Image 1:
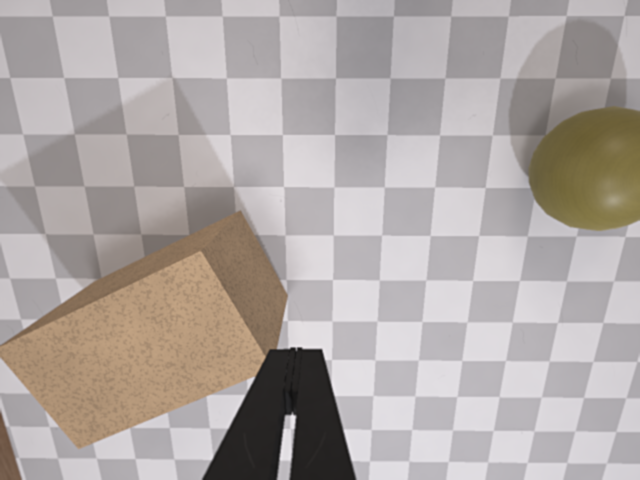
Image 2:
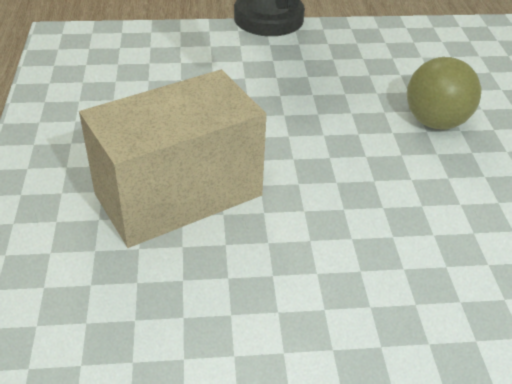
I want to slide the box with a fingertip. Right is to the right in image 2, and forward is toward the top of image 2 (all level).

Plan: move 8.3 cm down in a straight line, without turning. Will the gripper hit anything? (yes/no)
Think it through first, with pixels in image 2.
Path of the gripper's tip: [286, 6] to [280, 93]
Height above the table: 15.8 cm to 7.4 cm
Nothing is in the way.
Answer: no
